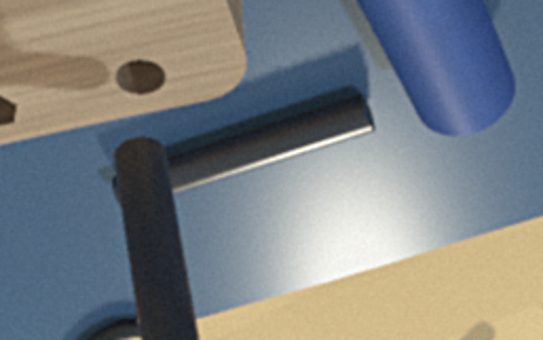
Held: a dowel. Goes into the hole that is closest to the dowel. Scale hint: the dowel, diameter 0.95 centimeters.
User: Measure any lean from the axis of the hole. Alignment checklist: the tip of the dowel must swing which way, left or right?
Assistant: right
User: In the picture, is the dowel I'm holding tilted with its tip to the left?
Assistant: Yes
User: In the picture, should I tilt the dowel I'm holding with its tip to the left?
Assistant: No
